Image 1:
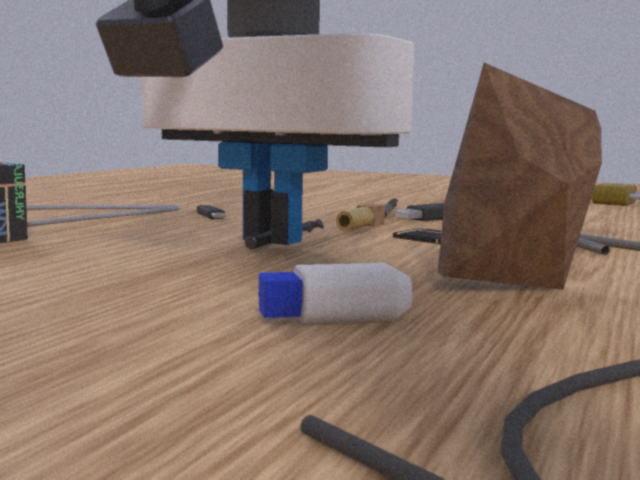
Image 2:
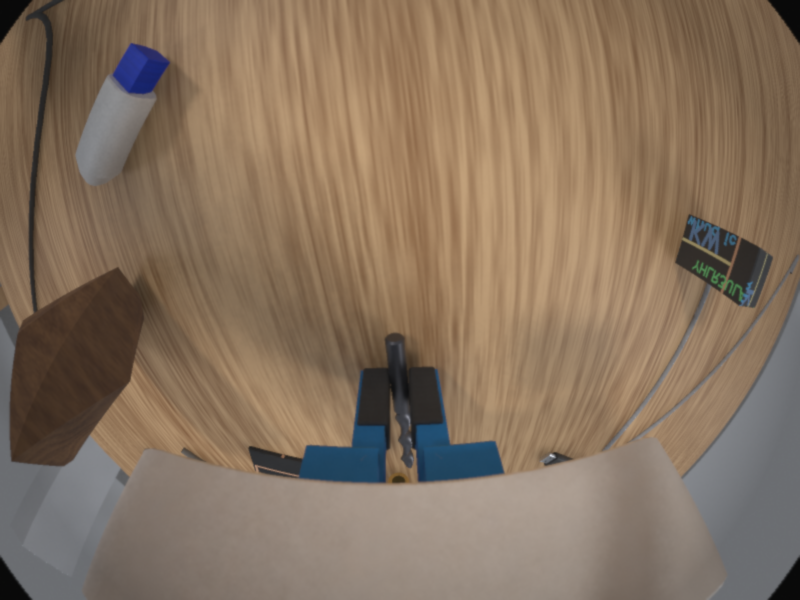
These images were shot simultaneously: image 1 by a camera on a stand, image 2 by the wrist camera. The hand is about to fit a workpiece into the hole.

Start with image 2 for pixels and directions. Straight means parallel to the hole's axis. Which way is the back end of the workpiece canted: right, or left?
It's canted left.
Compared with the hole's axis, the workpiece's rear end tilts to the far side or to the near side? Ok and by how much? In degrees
0 deg
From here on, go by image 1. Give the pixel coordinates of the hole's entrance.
(344, 220)
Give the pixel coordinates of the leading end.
(320, 224)
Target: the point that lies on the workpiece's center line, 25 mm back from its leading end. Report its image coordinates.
(300, 229)
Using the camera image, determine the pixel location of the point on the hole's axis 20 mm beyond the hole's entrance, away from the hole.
(328, 224)
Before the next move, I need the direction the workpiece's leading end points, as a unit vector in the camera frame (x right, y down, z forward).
[0.43, -0.13, 0.89]
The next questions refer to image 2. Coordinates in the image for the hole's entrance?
(398, 481)
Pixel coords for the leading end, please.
(407, 463)
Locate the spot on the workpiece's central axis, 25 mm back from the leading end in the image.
(404, 435)
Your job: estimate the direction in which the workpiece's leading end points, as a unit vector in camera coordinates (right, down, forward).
[0.07, 0.88, 0.47]
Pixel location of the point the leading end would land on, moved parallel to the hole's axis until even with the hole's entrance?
(407, 481)
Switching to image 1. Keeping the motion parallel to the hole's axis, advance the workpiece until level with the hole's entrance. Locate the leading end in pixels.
(337, 220)
